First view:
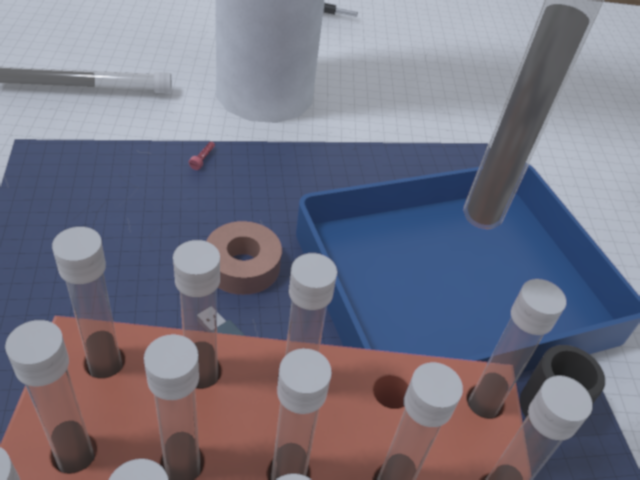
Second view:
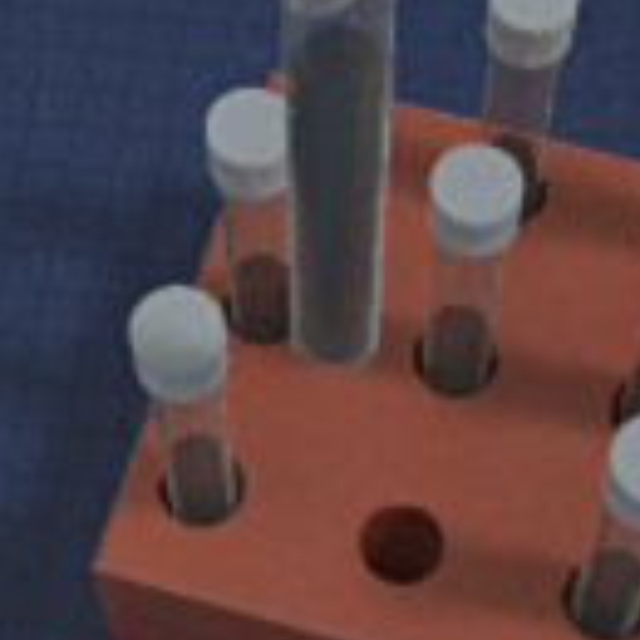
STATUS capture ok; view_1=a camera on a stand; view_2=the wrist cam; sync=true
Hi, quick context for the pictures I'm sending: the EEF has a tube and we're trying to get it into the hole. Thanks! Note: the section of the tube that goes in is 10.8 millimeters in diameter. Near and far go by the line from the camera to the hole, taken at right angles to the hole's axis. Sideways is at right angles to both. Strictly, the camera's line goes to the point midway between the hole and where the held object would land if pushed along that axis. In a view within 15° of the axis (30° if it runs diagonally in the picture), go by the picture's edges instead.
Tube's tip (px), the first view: x=482, y=215
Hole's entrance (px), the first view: x=392, y=391
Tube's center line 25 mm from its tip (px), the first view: x=512, y=144
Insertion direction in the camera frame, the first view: [-0.11, 0.68, 0.72]
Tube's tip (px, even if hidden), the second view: x=335, y=337
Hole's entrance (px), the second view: x=401, y=543
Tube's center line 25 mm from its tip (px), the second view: x=336, y=235
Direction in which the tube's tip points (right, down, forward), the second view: [0.01, 0.50, 0.87]
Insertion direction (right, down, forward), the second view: [0.02, 0.47, 0.88]
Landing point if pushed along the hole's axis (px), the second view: x=334, y=559
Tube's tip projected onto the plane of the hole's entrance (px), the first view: x=418, y=380
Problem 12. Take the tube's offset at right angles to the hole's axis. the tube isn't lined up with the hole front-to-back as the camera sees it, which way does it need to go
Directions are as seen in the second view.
back, away from the camera
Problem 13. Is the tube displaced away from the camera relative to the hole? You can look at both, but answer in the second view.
No
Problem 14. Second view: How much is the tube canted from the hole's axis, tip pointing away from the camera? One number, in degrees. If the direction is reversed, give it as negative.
-2
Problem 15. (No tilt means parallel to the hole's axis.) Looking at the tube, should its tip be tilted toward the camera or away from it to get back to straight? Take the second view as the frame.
away
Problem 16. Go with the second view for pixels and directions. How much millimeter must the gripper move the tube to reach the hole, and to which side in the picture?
10 mm to the right
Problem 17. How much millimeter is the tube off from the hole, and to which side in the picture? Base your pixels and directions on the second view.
10 mm to the left
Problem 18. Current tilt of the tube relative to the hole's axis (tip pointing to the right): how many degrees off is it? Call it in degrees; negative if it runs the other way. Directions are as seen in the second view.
0
